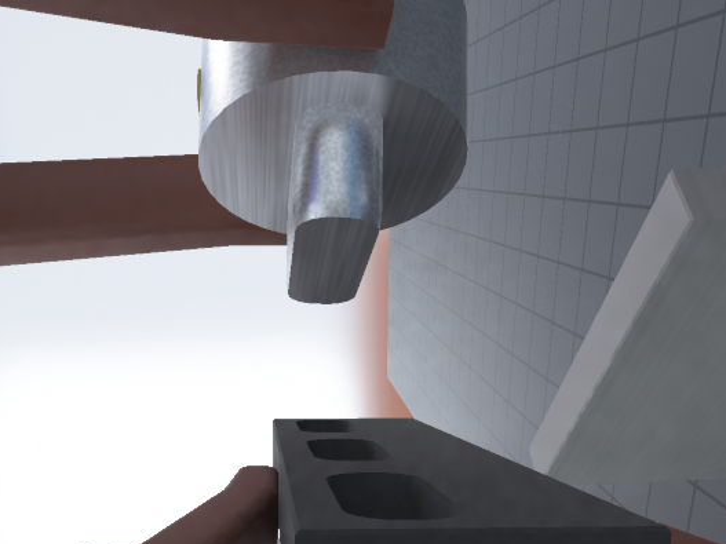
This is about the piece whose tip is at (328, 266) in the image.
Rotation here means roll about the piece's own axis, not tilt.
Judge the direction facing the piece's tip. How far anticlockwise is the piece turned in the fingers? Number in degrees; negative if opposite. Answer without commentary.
0.0
